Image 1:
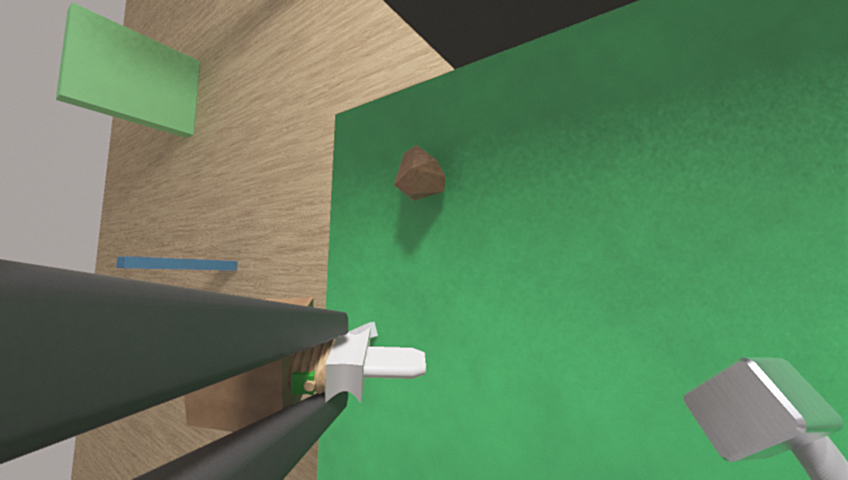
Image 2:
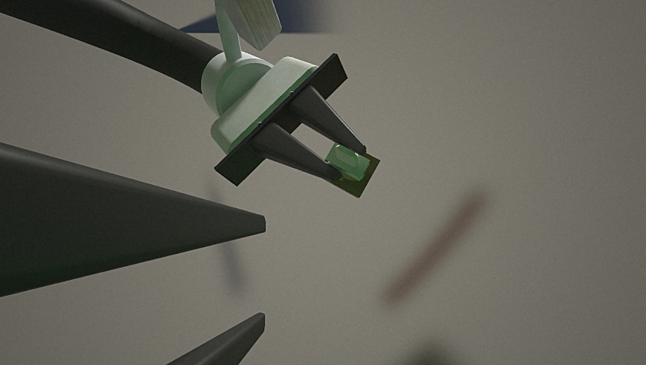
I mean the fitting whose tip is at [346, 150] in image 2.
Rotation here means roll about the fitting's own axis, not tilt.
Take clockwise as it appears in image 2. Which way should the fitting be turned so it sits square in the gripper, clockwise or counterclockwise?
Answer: clockwise
